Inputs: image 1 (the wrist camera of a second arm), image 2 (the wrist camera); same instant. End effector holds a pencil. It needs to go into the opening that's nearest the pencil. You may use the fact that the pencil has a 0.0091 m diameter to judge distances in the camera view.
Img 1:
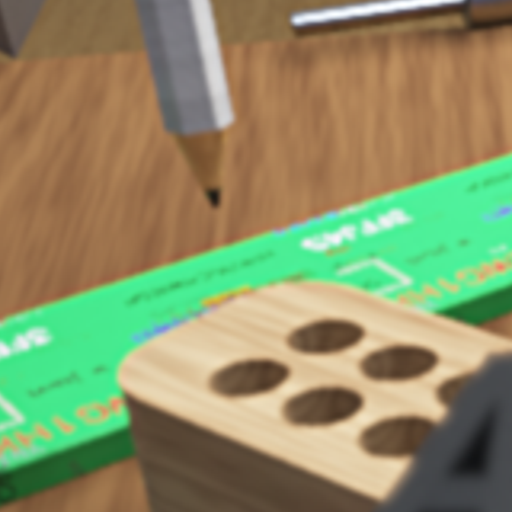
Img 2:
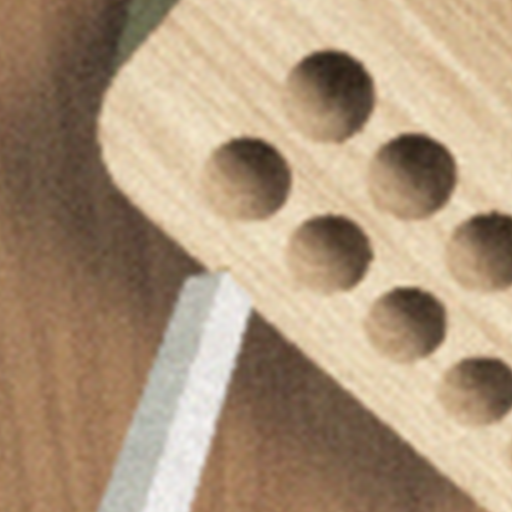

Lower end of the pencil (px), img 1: (216, 207)
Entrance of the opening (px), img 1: (248, 377)
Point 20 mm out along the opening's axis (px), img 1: (223, 250)
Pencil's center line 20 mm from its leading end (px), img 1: (184, 60)
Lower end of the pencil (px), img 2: (226, 269)
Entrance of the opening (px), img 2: (246, 181)
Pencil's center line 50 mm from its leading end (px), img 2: (158, 469)
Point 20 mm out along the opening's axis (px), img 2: (233, 264)
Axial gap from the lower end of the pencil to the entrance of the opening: 25.4 mm
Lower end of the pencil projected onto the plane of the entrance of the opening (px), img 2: (244, 162)
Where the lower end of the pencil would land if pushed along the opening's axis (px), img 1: (248, 369)

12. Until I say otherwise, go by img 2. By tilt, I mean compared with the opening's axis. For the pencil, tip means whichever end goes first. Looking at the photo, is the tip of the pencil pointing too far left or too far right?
It's pointing too far right.

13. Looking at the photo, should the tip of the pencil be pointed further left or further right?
It should be pointed further left.

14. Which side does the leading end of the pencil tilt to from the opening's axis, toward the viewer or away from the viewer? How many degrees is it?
Away, 8°

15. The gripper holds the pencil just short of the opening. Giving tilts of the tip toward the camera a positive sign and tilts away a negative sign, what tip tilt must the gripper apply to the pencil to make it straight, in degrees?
+8°
